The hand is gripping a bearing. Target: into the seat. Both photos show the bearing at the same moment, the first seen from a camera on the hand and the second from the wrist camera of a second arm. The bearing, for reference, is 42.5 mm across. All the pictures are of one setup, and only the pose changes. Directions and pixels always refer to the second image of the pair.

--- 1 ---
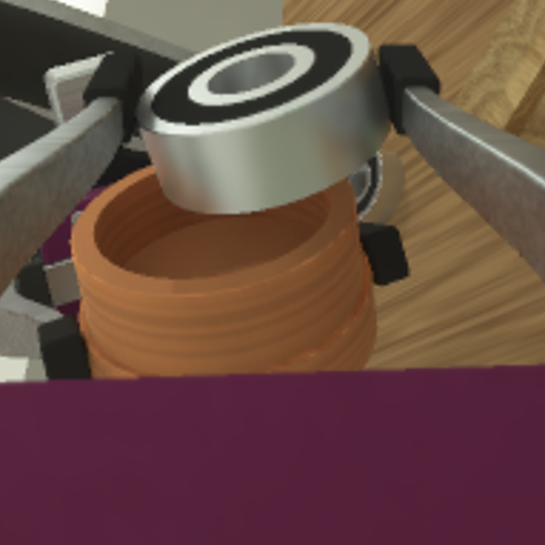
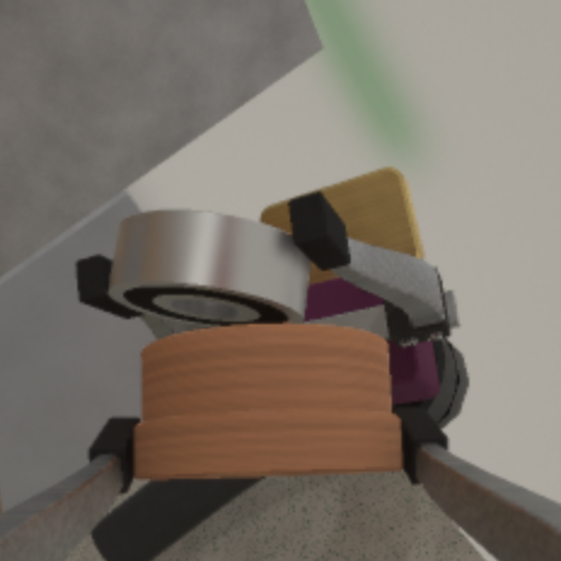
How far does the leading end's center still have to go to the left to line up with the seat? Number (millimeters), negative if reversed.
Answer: -12.1
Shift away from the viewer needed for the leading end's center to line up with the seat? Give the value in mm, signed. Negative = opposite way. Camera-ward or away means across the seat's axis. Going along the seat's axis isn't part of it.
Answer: -3.5
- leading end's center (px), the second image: (206, 309)

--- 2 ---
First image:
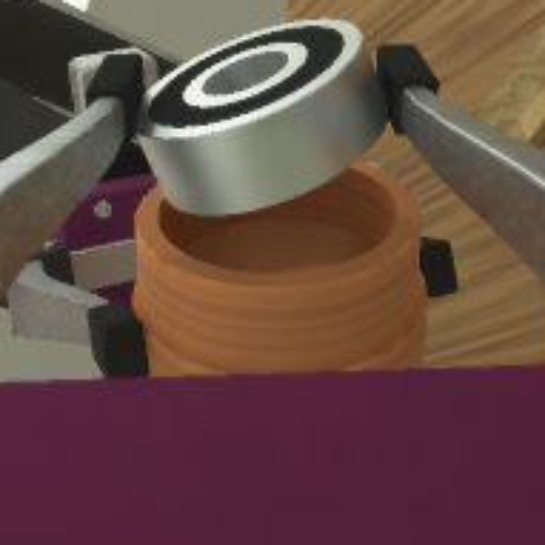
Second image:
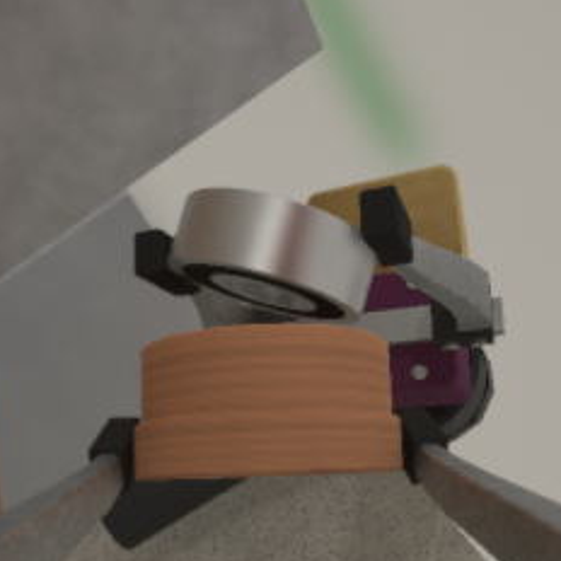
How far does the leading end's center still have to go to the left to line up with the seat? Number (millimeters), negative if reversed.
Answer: 0.3
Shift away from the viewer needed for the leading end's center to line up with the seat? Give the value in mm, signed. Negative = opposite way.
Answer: 0.1
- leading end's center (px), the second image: (263, 293)

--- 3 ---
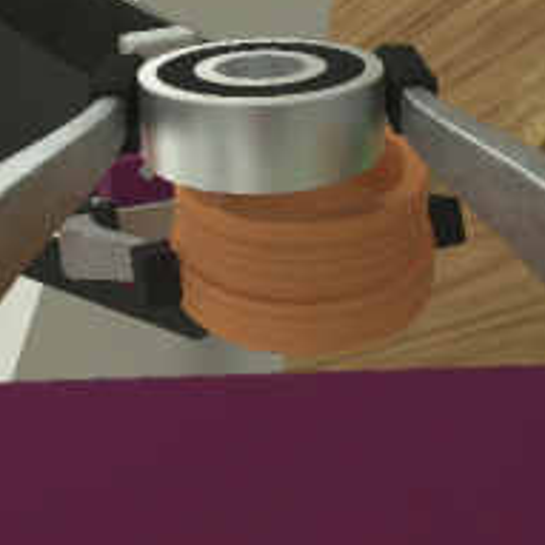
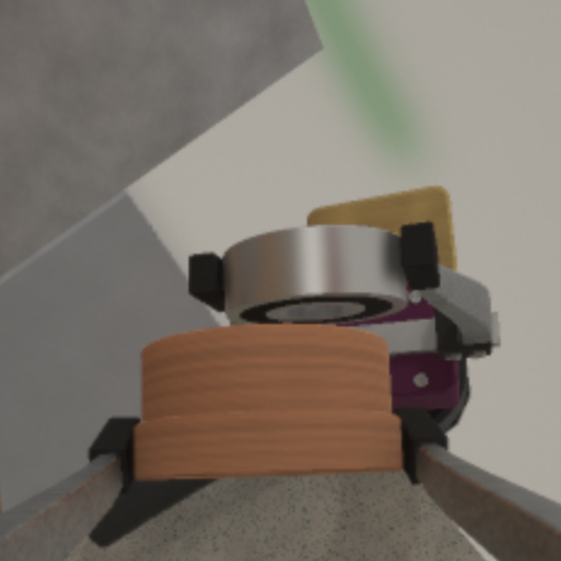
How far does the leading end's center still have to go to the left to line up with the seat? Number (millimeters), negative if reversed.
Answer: 11.8
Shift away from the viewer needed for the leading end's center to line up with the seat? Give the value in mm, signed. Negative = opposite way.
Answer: -16.5
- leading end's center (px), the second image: (315, 312)

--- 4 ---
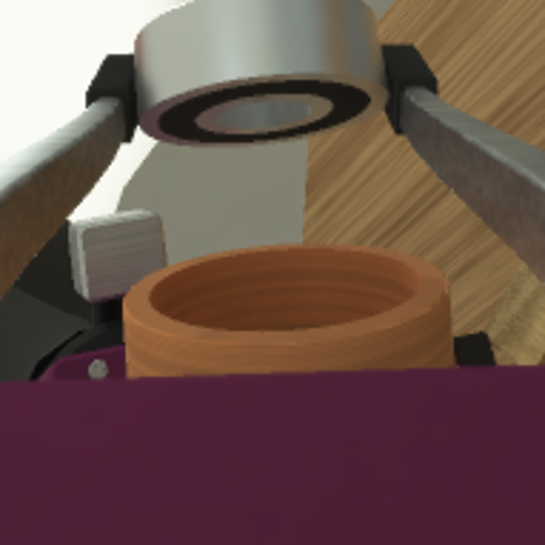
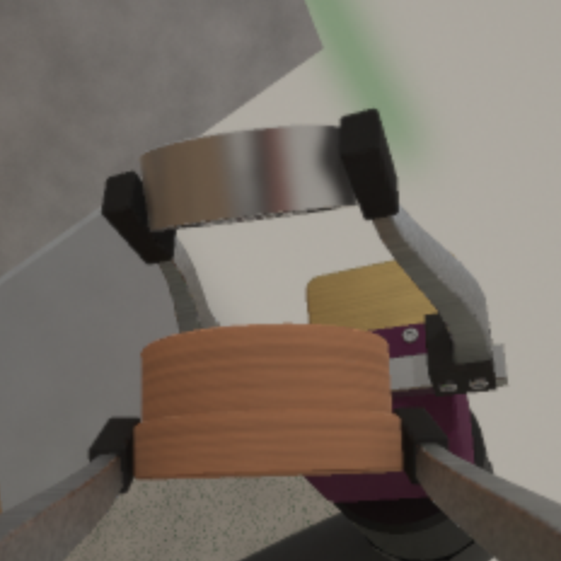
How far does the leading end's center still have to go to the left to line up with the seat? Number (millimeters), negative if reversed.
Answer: -1.4
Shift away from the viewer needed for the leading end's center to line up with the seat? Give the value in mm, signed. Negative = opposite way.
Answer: 7.2
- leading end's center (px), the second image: (253, 218)
